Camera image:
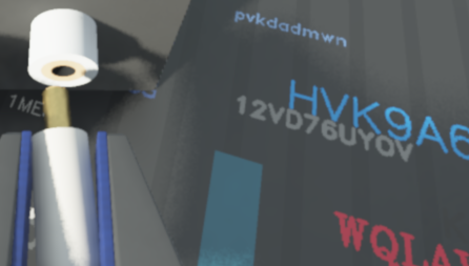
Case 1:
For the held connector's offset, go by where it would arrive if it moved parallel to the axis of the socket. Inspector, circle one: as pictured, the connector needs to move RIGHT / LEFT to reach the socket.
Right

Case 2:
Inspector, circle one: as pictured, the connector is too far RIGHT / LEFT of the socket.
Left

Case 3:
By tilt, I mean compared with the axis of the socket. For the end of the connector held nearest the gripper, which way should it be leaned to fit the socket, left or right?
left

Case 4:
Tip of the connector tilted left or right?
Left

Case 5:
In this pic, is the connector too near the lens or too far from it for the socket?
Too near
